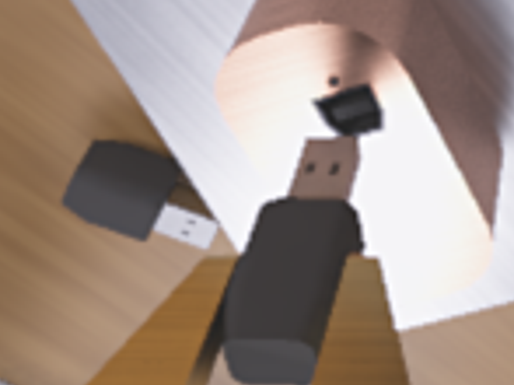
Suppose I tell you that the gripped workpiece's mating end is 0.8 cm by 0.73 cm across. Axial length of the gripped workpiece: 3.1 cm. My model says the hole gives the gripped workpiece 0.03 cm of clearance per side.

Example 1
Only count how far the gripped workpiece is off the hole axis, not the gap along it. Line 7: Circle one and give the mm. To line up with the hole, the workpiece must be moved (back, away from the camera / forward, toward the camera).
Forward, toward the camera, 4 mm
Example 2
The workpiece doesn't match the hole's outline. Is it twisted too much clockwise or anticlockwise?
clockwise
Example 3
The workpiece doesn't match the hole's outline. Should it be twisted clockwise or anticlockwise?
anticlockwise
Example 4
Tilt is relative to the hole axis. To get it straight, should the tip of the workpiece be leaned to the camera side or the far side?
Lean it 7° to the far side.
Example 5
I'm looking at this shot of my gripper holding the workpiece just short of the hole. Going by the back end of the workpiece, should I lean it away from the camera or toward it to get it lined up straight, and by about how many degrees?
Toward the camera, 7°
